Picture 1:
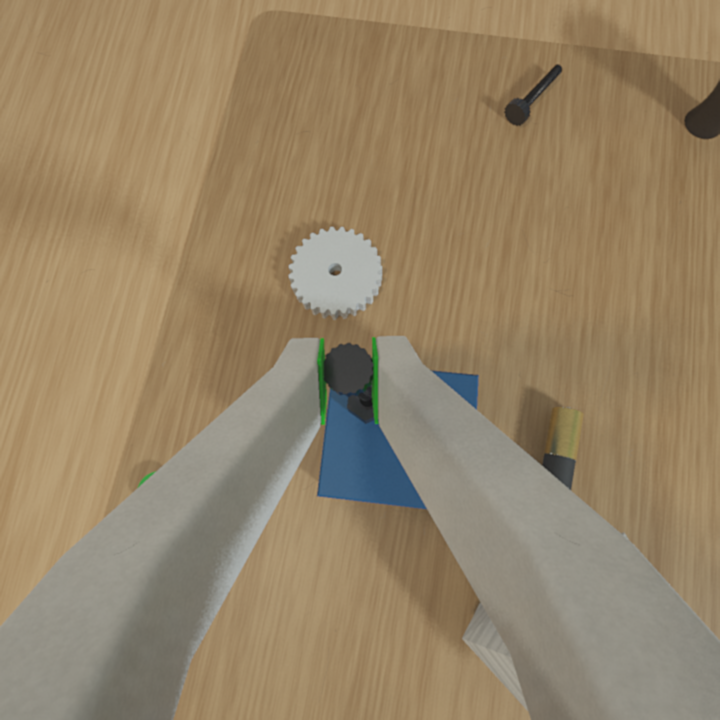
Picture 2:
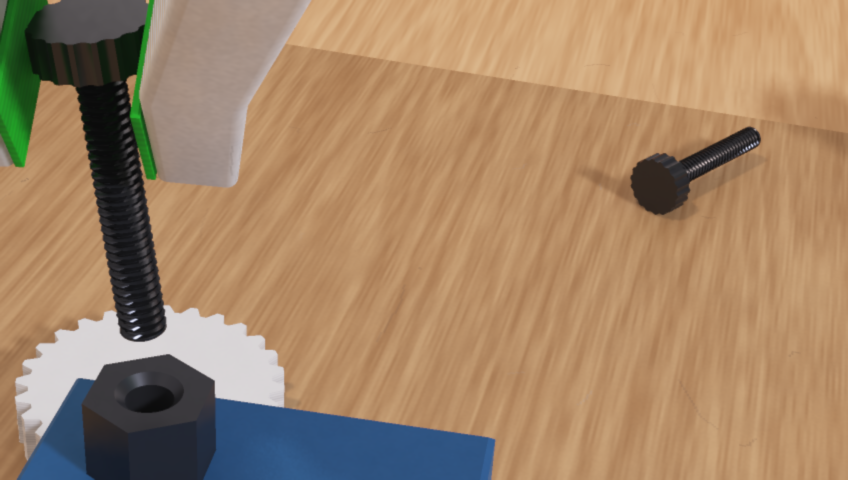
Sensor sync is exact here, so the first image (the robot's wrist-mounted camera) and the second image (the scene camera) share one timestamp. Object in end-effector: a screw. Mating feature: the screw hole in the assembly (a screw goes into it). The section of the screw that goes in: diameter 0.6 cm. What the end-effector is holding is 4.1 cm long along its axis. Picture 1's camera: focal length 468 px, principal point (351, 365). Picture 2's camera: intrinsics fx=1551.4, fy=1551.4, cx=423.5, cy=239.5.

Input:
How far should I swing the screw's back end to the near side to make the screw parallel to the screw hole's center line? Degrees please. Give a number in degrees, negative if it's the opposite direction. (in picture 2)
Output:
+1
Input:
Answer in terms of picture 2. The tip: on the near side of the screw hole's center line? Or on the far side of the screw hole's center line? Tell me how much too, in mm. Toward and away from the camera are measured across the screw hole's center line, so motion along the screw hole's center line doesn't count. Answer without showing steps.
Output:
far side, 0.6 mm
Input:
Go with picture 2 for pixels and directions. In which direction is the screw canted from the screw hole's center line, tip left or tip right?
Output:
right
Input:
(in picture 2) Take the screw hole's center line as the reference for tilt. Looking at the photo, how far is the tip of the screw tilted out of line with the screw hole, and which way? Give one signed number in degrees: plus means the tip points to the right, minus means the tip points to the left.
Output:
6°
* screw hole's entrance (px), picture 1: (367, 398)
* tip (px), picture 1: (365, 393)
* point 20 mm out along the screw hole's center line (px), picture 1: (366, 389)
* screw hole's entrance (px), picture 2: (149, 391)
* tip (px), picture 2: (143, 329)
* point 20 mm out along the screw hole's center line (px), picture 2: (143, 257)
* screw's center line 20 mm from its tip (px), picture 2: (119, 188)
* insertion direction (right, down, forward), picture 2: [-0.06, 0.85, 0.52]
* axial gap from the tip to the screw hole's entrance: 9.1 mm
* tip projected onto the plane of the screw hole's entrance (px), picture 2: (146, 389)
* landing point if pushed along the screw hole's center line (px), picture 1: (366, 397)
